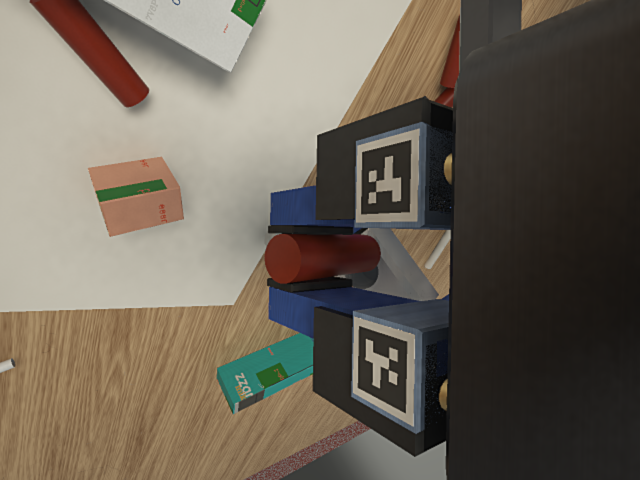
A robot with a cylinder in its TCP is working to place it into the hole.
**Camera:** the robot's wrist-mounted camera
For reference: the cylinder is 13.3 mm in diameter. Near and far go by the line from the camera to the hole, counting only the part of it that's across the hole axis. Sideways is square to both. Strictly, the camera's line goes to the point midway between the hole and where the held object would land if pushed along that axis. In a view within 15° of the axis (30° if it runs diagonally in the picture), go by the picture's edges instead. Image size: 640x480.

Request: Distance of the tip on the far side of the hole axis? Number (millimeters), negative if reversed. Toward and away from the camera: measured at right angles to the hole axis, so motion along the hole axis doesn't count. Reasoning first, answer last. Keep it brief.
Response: Tip at (364, 253), hole at (360, 270)
Gap along the axis ≈ 1.3 mm
Pushed straight in, it lands at (365, 252)
Its miss has a component of 11.4 px towards the camera
Scale that way ≈ 2.53 px/mm
Offset = 11.4 / 2.53 = 4.5 mm
Answer: -4.5

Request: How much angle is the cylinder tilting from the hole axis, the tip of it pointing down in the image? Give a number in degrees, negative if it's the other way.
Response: 8

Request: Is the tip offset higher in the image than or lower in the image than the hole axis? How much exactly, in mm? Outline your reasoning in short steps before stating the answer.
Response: Tip at (364, 253), hole at (360, 270)
Gap along the axis ≈ 1.3 mm
Pushed straight in, it lands at (365, 252)
Its miss has a component of 15.0 px up in the image
Scale that way ≈ 2.76 px/mm
Offset = 15.0 / 2.76 = 5.4 mm
Answer: Higher, 5.4 mm

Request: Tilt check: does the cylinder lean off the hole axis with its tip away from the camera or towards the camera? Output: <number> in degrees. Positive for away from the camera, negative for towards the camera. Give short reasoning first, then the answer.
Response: If it were straight, the cylinder would be seen about 23° from end-on
It's seen about 30° from end-on
Its tail end leans 30 - 23 = 7° away from the camera, so its tip points towards the camera
Answer: -7

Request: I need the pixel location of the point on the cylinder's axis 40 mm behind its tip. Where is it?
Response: (289, 258)

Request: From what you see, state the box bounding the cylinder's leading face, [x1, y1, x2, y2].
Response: [348, 234, 380, 271]

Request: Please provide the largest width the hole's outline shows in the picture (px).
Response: 37 px

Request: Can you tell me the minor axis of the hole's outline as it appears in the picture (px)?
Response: 34 px

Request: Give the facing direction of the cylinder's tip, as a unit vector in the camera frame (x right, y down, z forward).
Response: [0.61, 0.00, 0.79]

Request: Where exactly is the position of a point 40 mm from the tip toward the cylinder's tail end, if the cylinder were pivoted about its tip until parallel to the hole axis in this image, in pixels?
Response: (308, 272)

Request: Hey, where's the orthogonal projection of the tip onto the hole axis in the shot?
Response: (359, 271)
